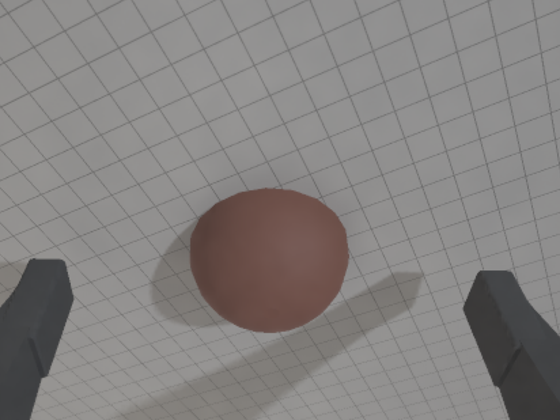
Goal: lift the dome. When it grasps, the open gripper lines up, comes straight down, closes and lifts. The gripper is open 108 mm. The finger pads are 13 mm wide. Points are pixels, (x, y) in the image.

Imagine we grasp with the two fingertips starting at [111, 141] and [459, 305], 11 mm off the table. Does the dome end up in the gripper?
No.
